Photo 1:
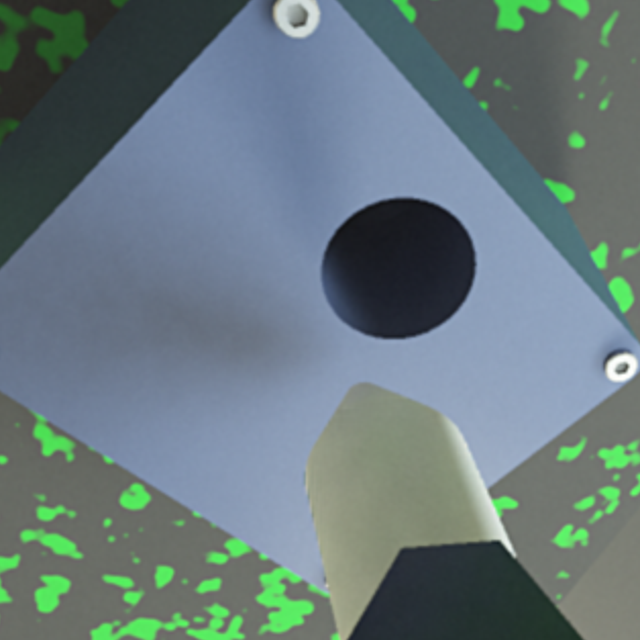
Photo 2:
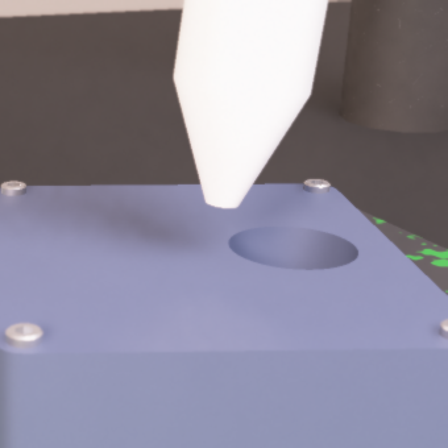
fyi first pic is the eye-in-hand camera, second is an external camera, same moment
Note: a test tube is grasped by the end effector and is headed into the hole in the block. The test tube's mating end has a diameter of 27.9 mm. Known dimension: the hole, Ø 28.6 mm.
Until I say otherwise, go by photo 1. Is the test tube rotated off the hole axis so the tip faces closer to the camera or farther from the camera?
farther
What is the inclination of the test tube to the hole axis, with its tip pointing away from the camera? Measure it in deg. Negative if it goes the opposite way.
6
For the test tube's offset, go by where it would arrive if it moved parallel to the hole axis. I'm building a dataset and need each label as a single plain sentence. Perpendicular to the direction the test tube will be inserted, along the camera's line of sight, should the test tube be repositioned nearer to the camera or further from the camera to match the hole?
It should be repositioned nearer to the camera.
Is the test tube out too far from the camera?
Yes
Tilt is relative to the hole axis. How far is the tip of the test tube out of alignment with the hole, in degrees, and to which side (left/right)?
3 degrees, left
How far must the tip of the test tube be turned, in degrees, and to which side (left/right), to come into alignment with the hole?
3 degrees, right
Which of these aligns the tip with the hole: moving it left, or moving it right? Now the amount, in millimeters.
12.3 mm right
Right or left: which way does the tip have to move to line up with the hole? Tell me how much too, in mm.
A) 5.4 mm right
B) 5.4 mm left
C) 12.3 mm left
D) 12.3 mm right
D
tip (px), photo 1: (363, 398)
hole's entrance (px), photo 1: (399, 272)
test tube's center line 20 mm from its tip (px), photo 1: (382, 457)
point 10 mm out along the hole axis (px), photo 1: (408, 301)
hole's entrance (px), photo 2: (292, 246)
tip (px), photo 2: (222, 203)
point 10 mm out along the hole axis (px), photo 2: (297, 204)
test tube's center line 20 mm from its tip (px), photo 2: (237, 109)
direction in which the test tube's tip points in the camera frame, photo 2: [-0.10, 0.94, 0.33]
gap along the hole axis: 12.7 mm
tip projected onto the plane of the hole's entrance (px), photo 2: (217, 259)
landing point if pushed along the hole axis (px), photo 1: (354, 359)
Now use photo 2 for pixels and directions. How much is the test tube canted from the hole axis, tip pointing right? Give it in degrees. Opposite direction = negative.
-4
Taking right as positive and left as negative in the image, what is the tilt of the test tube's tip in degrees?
-4°
